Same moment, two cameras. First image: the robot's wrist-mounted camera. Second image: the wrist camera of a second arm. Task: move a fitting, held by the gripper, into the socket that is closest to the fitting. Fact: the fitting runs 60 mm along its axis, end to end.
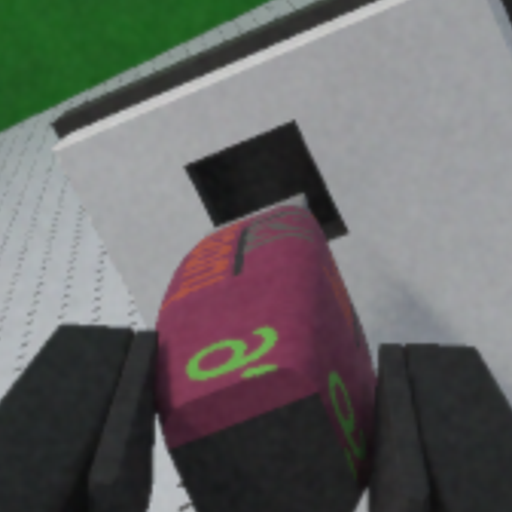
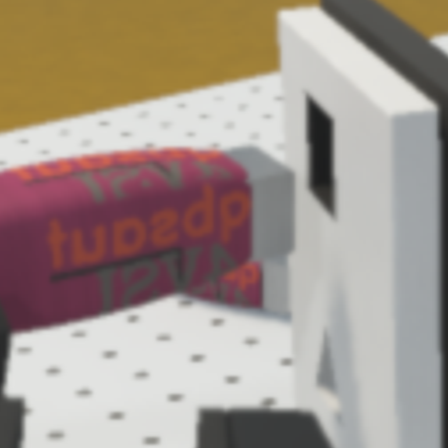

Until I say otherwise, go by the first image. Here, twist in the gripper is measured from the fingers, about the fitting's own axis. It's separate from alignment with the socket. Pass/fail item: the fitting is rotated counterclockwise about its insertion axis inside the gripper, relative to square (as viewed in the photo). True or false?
True
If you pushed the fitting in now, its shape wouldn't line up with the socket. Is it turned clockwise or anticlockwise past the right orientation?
It's turned clockwise past it.
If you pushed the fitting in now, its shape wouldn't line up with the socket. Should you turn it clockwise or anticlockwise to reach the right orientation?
Turn it anticlockwise.
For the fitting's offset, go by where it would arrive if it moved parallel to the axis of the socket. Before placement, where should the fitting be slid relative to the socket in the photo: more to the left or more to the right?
It should be slid more to the left.
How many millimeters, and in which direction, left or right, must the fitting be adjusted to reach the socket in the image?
3 mm, left
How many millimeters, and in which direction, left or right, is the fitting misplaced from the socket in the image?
3 mm, right
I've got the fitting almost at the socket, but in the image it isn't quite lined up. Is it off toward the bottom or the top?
bottom
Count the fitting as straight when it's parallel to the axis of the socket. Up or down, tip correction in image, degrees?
Up 6°
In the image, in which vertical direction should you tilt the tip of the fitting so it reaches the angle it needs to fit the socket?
Up
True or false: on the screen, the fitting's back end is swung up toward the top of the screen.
True
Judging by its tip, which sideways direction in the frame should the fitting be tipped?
Right
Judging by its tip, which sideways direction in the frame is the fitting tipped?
Left
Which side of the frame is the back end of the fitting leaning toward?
Right
